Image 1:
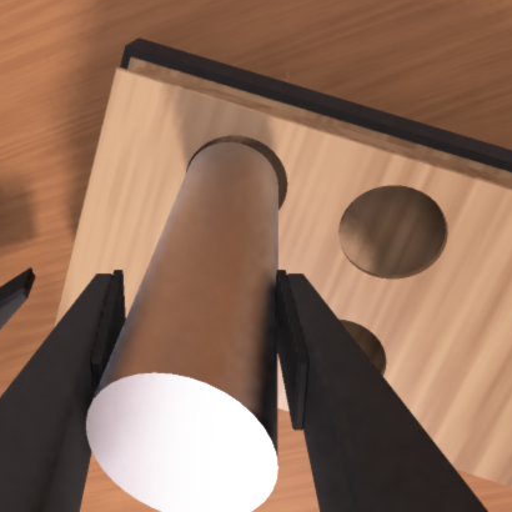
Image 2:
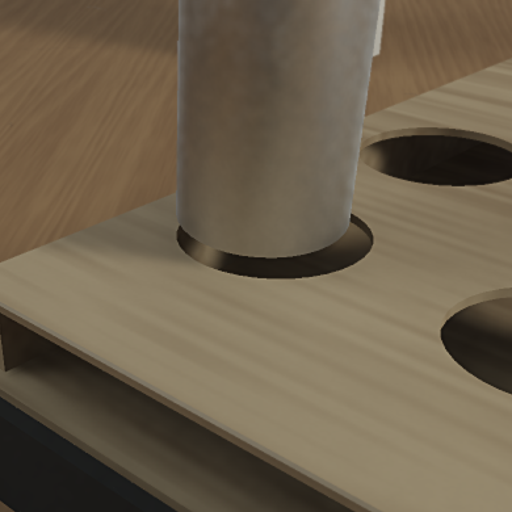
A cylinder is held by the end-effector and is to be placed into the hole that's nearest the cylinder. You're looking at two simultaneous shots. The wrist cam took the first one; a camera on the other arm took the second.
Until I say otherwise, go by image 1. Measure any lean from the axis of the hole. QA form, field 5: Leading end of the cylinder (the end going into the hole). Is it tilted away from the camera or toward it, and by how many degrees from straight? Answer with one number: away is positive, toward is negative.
-3.8°
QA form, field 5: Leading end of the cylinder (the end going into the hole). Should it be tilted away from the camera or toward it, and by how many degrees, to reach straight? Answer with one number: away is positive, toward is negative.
3.8°
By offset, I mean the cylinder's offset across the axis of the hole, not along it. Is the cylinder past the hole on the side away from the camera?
No
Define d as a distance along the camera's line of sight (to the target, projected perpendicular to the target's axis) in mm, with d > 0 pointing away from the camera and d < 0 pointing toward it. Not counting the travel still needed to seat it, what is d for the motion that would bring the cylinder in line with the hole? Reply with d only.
1.7
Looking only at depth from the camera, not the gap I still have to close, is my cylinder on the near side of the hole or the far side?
It's on the near side.
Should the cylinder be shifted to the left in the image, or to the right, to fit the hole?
It should be shifted to the right.
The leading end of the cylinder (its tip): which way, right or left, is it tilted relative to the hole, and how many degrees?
Right, 3.7°
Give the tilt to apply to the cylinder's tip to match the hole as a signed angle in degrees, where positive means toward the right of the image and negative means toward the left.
-3.7°
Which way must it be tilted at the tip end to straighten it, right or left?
left
